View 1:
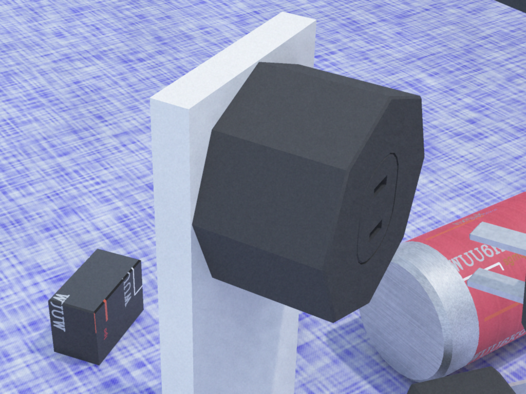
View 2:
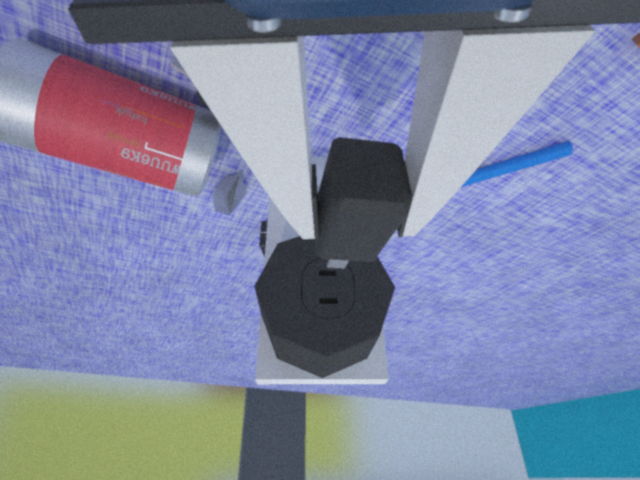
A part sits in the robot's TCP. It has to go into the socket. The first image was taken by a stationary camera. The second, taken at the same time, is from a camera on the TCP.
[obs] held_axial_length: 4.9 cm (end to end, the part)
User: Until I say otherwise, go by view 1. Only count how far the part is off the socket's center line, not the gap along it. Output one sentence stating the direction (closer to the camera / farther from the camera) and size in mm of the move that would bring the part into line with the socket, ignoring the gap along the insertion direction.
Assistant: Move it 0.7 mm closer to the camera.

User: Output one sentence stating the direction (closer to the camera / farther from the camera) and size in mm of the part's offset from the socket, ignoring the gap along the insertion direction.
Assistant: The part is 0.7 mm farther from the camera.

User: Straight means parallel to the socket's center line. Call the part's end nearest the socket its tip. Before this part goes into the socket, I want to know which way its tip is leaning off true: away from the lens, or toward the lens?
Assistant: Away from the lens

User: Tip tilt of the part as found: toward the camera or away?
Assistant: As found, the tip is tilted 9° away from the camera.

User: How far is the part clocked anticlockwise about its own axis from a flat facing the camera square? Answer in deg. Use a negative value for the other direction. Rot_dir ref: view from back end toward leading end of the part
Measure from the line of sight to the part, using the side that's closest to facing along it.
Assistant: +35
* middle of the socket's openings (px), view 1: [377, 209]
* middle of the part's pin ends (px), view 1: [473, 253]
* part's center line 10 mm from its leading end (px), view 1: [514, 265]
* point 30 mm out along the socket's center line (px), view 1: [498, 247]
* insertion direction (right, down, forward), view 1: [-0.87, -0.29, 0.40]
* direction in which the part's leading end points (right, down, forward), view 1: [-0.81, -0.25, 0.54]
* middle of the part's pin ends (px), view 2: [335, 250]
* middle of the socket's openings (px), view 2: [328, 286]
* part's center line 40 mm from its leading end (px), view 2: [362, 189]
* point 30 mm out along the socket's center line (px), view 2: [333, 250]
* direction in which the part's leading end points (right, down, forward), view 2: [-0.15, 0.44, 0.88]
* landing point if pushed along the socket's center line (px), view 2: [330, 280]
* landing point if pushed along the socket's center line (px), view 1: [374, 221]

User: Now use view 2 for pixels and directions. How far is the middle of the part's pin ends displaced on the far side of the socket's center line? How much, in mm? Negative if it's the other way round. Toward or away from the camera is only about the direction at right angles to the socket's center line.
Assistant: +3.1

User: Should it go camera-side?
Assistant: Yes.
